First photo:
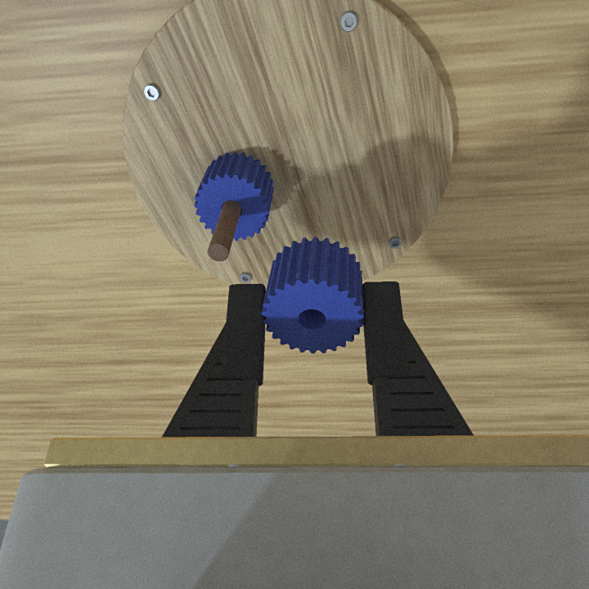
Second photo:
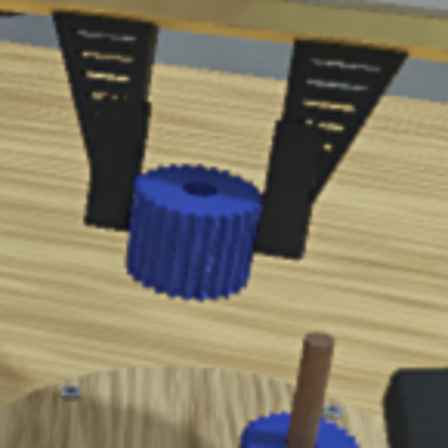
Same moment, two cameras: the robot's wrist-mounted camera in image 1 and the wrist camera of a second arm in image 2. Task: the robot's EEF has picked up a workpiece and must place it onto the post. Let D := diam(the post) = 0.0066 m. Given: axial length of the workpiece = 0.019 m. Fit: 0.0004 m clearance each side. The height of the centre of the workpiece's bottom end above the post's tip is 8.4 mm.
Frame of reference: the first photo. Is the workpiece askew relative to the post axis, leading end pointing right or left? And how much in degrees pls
right, 2°
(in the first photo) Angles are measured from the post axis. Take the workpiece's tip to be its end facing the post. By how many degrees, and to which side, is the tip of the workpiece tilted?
2° to the right
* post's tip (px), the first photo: [218, 252]
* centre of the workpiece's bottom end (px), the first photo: [316, 275]
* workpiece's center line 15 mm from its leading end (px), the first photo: [313, 309]
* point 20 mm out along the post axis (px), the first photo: [204, 294]
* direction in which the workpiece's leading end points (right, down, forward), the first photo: [0.09, -0.66, 0.75]
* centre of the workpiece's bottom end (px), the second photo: [186, 271]
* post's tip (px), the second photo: [319, 339]
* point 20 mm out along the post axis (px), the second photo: [335, 252]
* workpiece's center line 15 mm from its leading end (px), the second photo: [196, 207]
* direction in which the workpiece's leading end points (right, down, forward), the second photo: [-0.09, 0.82, 0.57]
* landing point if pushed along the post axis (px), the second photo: [182, 305]
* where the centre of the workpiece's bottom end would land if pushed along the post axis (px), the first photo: [316, 258]
